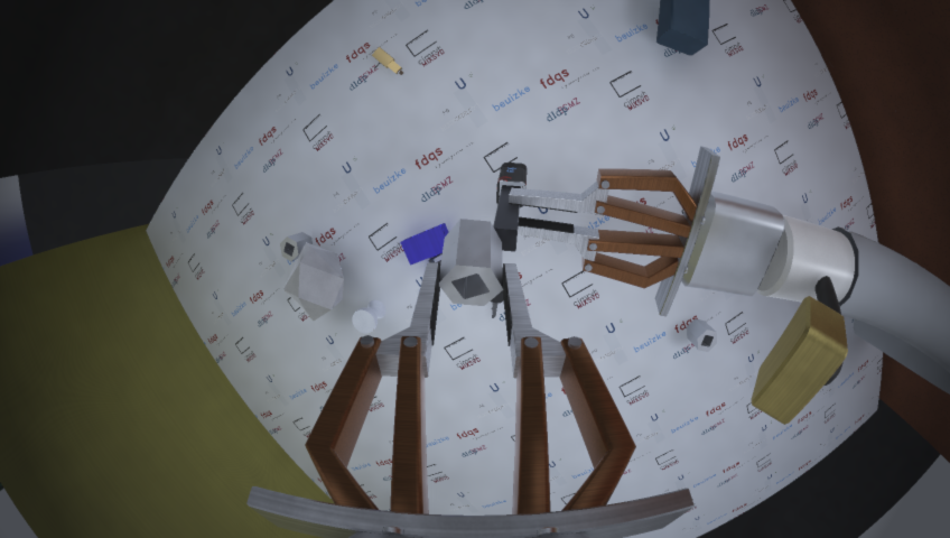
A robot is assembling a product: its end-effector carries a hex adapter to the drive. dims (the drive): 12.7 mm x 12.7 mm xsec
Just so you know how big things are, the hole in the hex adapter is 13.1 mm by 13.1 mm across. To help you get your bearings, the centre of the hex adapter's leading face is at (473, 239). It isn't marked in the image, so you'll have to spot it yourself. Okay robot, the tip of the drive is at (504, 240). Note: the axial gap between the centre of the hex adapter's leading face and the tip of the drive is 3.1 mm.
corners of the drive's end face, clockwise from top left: (492, 227), (517, 230), (515, 251), (491, 249)
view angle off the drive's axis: 29.3°
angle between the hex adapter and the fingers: 10.7°
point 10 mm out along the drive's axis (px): (502, 250)
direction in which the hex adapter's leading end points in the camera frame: [0.03, -0.70, 0.71]
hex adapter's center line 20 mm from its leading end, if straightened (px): (466, 260)
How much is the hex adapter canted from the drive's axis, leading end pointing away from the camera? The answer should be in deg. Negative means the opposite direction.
-9.5
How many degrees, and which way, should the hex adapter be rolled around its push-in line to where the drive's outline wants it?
24.8° clockwise.
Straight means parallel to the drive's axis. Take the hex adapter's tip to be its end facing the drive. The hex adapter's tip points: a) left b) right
a
